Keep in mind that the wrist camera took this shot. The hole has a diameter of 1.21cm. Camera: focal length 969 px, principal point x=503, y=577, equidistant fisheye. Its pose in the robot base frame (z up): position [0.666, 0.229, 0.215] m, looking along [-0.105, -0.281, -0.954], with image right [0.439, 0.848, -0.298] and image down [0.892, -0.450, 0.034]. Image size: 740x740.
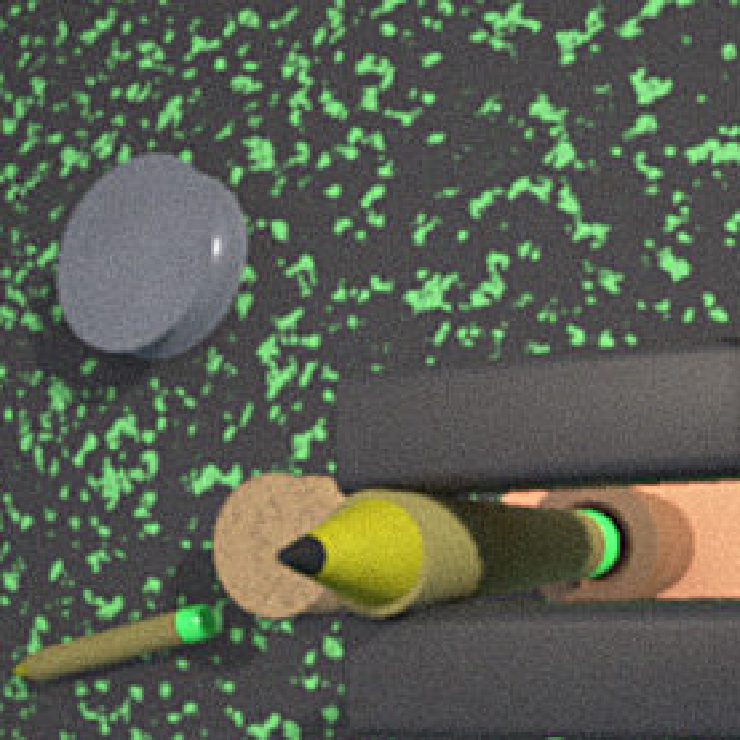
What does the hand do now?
It's lined up and straight, so guide it straight in.
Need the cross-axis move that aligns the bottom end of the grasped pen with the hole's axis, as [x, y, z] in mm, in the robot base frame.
[0.0, 0.0, 0.0]
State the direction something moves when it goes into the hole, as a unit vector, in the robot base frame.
[0.00, 0.00, -1.00]
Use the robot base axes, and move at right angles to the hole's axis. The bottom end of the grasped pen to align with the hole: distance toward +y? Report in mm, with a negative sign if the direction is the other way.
0
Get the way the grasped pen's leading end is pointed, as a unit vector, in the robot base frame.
[0.00, 0.01, -1.00]
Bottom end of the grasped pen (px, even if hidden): x=586, y=544
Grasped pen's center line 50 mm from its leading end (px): x=482, y=548
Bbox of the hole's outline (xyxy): [553, 507, 625, 582]
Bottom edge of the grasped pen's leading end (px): x=586, y=571
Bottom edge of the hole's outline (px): x=589, y=582
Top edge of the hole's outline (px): x=589, y=507
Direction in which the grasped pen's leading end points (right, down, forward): [0.31, -0.04, 0.95]
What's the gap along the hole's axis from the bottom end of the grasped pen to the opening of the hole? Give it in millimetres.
Unclear when looking along the axis: roughly 0 to 9 mm. A side view would help.
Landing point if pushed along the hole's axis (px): x=589, y=544
